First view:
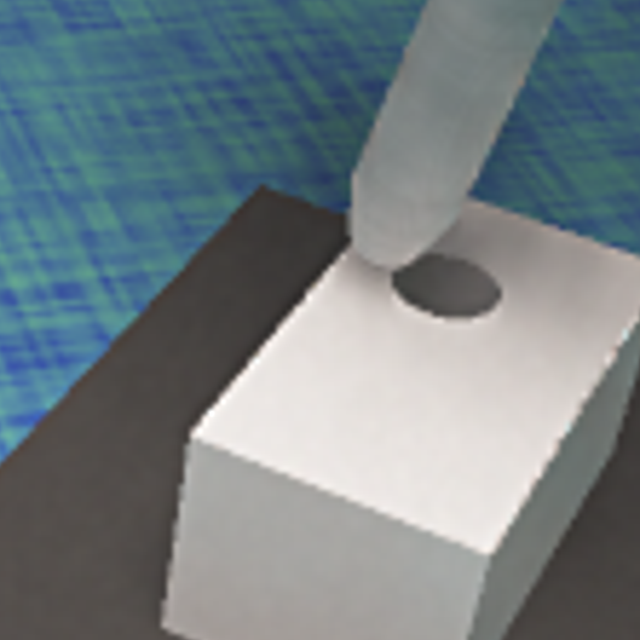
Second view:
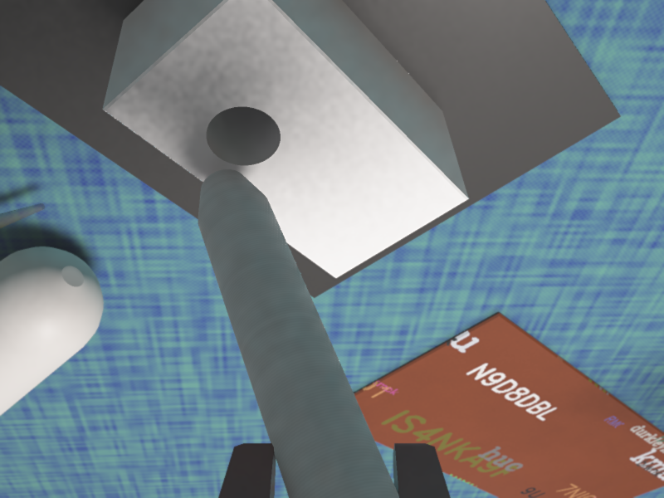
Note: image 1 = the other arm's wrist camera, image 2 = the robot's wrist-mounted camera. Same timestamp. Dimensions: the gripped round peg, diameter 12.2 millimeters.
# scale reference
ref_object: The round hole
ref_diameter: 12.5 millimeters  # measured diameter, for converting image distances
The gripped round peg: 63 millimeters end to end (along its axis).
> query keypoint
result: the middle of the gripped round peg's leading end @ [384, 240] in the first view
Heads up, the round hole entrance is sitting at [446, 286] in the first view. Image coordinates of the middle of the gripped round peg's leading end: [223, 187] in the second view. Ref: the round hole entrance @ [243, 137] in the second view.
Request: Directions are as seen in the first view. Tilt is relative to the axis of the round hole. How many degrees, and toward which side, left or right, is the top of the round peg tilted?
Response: 9.5 degrees, right
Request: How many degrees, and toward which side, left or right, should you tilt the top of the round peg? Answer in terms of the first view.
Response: 9.5 degrees, left
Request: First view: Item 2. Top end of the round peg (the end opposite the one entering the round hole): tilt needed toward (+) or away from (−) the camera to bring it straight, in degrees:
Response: -12.4°
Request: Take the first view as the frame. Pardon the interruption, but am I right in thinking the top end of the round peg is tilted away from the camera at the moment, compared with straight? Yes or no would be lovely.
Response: No
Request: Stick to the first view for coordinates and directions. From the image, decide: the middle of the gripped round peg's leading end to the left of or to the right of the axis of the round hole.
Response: Left
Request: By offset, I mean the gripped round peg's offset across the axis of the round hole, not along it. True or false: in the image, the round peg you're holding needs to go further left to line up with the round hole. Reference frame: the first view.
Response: False
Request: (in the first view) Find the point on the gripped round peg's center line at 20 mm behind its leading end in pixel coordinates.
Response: [441, 116]
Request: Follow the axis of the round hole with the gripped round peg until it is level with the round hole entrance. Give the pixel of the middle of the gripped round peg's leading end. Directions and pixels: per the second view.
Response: [224, 168]
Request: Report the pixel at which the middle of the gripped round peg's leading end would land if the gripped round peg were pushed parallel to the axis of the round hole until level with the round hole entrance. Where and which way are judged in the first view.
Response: [376, 275]
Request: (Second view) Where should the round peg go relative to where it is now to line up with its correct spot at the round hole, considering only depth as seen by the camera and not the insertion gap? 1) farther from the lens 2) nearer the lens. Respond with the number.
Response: 2
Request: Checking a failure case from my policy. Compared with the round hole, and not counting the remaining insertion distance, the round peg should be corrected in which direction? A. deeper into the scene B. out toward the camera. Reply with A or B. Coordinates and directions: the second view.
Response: B
